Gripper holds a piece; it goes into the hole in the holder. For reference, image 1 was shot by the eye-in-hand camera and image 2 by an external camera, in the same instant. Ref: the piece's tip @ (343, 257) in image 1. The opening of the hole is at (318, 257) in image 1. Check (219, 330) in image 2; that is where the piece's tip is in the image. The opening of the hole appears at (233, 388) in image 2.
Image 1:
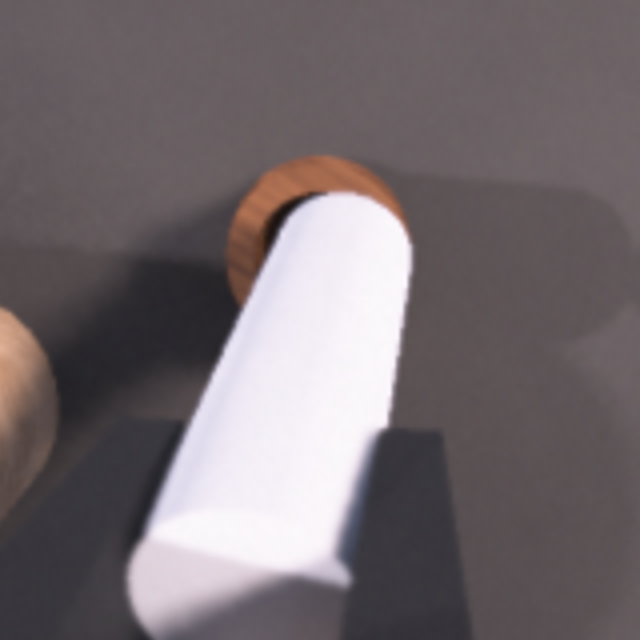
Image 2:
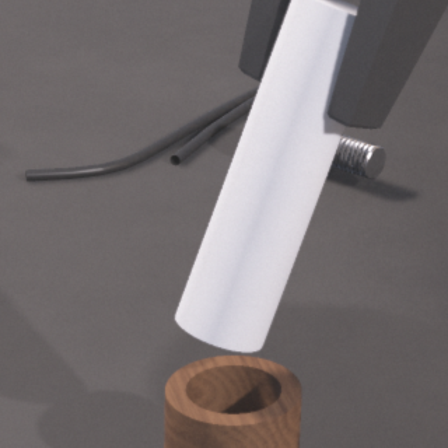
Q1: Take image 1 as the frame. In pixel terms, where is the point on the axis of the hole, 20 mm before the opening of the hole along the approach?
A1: (316, 267)

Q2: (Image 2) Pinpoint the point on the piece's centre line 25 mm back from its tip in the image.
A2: (258, 225)

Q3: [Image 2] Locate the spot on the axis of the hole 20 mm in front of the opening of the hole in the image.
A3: (236, 306)

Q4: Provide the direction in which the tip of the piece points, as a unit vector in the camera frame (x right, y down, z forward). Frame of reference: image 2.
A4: [-0.35, 0.93, 0.11]

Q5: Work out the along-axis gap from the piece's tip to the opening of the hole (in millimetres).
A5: 13.2

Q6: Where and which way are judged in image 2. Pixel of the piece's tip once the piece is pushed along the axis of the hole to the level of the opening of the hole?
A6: (217, 384)

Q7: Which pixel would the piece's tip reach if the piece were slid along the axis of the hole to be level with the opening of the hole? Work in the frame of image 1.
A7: (342, 251)

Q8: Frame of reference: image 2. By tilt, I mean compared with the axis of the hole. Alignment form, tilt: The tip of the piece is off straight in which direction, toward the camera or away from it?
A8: The tip is off straight by 8° toward the camera.

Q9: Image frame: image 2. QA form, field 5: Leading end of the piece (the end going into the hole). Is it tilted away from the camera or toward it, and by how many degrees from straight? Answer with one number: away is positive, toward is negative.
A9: -8°

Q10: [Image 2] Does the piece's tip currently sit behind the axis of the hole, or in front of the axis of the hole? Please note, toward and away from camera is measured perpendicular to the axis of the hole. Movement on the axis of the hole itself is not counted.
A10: Behind

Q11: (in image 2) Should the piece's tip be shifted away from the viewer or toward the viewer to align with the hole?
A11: Toward

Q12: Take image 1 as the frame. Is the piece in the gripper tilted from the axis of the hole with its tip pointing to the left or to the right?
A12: Right
